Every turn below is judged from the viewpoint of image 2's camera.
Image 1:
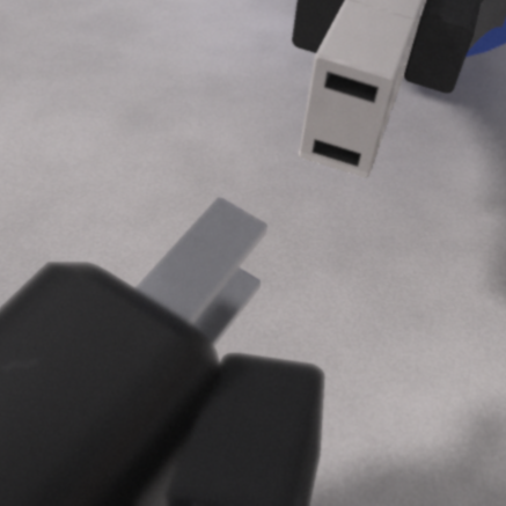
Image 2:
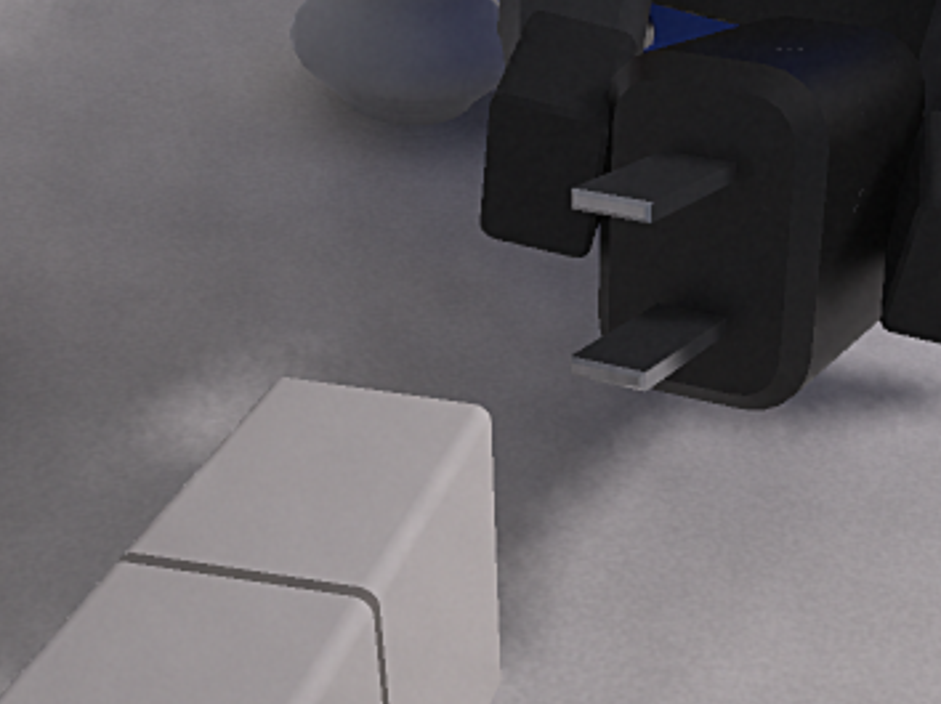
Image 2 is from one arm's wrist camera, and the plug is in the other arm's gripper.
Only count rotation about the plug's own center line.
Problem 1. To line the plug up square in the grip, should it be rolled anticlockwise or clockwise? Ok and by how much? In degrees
9.9° clockwise
